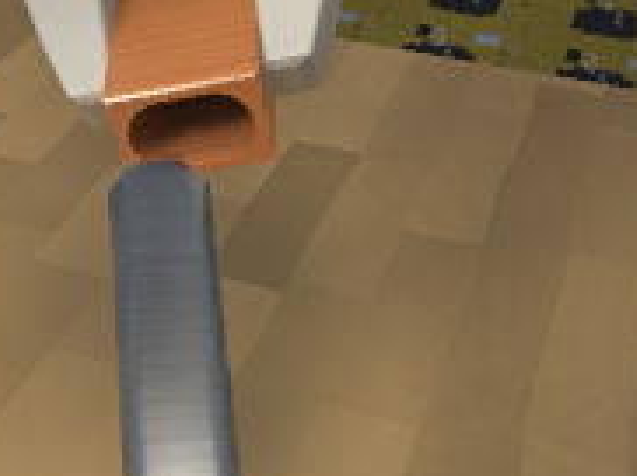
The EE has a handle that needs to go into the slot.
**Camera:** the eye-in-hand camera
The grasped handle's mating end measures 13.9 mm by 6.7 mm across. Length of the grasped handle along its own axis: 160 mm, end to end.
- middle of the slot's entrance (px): (192, 132)
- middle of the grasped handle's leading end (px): (157, 170)
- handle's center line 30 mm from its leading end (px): (173, 361)
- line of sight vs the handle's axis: 49.6°
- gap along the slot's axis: 12 mm
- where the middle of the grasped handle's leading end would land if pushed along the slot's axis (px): (162, 114)
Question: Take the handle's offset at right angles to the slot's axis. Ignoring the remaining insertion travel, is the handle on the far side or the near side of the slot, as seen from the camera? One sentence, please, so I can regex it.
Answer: It is on the near side.
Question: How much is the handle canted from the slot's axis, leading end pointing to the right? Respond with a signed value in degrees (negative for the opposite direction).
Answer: -7.4
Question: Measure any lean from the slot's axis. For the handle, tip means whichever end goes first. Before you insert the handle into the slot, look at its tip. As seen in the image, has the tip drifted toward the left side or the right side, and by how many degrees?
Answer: The left side, 7.4 degrees
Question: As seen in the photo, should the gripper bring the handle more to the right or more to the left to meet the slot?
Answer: It should bring it more to the right.
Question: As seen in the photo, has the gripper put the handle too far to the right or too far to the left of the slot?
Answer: It has put it too far to the left.
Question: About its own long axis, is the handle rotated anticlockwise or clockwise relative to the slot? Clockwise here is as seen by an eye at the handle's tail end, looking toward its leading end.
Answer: clockwise
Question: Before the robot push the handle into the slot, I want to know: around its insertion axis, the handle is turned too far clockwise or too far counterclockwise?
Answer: Too far clockwise
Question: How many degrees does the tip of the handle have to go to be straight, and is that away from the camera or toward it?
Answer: 9.4°, away from the camera
